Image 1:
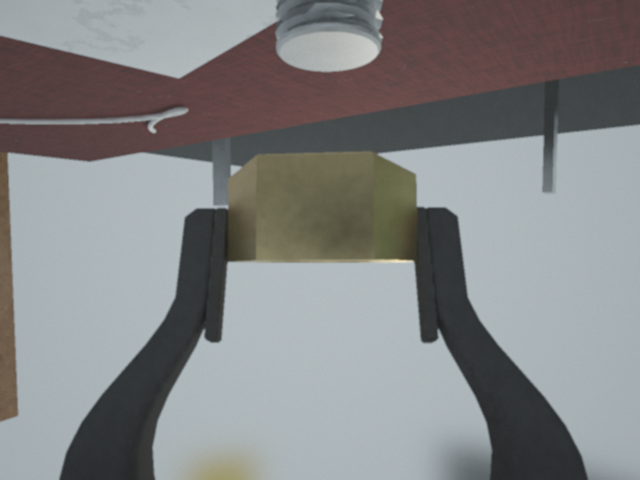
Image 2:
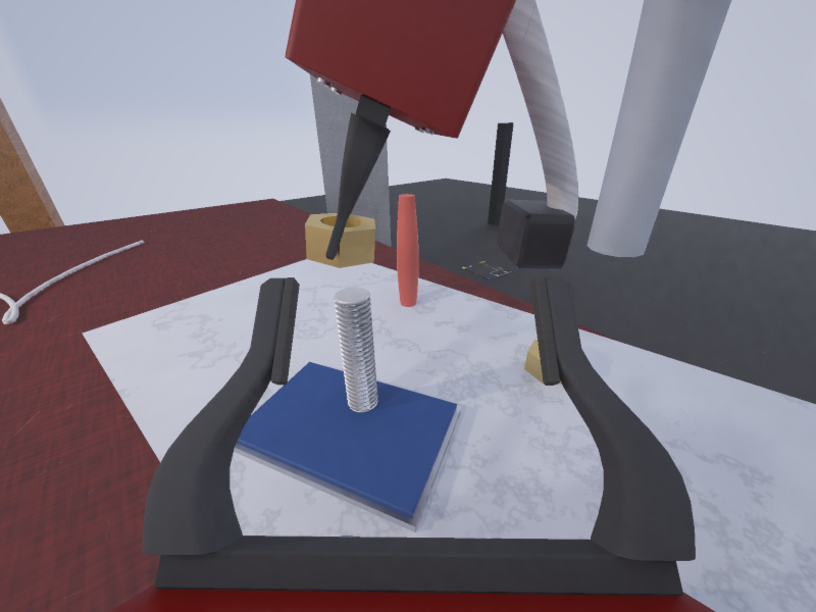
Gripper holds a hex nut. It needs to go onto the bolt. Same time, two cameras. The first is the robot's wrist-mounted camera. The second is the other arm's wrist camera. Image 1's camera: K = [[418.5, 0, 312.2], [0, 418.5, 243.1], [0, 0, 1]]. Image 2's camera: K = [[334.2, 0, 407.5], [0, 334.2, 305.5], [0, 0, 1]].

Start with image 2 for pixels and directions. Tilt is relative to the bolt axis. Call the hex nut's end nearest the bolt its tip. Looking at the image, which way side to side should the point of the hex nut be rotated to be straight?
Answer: Right
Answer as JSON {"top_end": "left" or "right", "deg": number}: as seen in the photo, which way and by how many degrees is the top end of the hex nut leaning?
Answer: {"top_end": "right", "deg": 6}
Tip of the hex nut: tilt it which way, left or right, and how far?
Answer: 6° to the right
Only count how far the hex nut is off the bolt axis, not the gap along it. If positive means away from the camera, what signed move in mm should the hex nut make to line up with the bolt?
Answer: -2.0 mm
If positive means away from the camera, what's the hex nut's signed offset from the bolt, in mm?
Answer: +2.0 mm
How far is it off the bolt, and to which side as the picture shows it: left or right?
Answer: 3.0 mm to the left
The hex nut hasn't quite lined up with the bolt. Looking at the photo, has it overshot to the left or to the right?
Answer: It has overshot to the left.
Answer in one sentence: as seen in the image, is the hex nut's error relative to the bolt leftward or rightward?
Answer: Its error is leftward.
